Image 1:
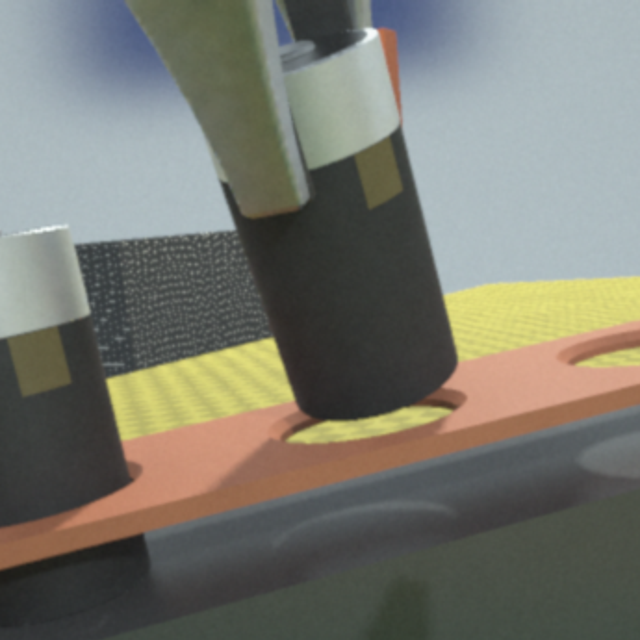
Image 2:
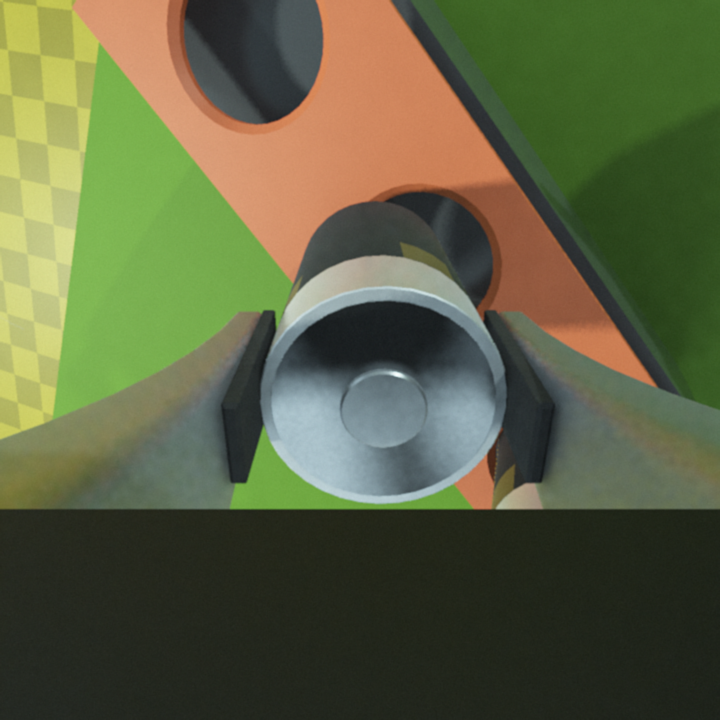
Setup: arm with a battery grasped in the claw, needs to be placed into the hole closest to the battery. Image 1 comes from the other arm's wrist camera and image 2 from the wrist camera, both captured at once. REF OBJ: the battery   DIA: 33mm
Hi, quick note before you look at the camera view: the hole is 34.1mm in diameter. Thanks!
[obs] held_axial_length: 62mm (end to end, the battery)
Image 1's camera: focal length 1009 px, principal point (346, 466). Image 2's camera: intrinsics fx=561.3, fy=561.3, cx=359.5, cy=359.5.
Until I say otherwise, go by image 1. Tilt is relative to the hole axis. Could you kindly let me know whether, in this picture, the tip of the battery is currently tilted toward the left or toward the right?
The tip is tilted toward the right.
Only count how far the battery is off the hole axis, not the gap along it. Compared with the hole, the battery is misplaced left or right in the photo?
Right
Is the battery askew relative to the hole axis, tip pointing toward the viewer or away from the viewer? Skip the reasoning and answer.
Away
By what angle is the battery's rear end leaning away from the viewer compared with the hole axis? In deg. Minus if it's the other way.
-15
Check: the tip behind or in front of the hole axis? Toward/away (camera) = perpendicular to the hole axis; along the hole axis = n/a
Behind
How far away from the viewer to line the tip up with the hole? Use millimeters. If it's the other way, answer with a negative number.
-9.1
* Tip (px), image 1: (376, 379)
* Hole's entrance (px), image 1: (366, 413)
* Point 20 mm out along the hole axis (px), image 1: (348, 307)
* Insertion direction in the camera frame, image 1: [0.18, 0.95, 0.26]
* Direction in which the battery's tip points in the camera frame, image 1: [0.27, 0.83, 0.49]
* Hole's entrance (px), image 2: (417, 268)
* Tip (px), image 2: (373, 273)
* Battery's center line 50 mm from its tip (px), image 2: (380, 369)
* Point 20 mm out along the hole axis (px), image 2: (399, 295)
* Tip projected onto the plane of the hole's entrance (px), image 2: (378, 268)
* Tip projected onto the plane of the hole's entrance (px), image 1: (380, 400)
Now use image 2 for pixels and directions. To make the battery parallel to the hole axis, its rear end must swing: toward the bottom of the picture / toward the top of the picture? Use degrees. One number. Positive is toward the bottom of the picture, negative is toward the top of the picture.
0
